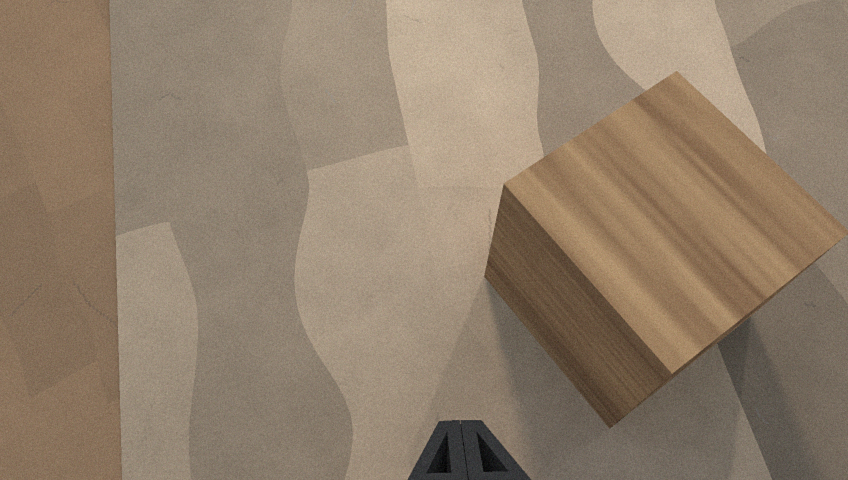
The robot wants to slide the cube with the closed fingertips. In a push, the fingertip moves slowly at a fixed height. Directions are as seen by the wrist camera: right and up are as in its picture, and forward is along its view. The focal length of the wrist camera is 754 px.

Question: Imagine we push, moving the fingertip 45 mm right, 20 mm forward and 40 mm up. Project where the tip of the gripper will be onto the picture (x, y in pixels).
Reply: [645, 248]

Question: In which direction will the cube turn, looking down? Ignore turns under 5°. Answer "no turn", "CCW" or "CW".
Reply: no turn

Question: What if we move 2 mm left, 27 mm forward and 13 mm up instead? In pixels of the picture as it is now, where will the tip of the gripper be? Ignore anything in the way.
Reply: [447, 357]

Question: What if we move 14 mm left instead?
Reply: [393, 438]
